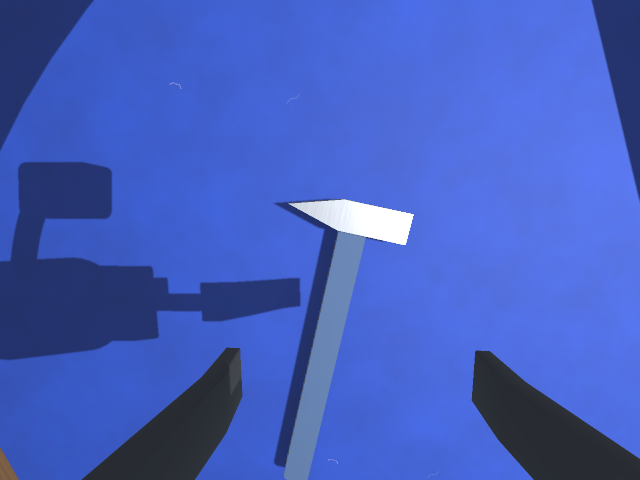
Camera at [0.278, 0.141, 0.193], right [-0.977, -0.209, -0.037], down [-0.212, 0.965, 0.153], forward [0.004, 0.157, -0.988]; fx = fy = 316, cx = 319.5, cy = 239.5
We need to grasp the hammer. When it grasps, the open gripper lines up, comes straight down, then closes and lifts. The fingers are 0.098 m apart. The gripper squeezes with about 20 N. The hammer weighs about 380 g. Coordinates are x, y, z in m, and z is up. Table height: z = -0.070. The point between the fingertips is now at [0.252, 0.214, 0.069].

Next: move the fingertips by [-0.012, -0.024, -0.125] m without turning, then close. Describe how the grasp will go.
It's held firmly, and lifts cleanly.

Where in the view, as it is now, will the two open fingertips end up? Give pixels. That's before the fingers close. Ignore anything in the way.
[305, 261] and [427, 261]
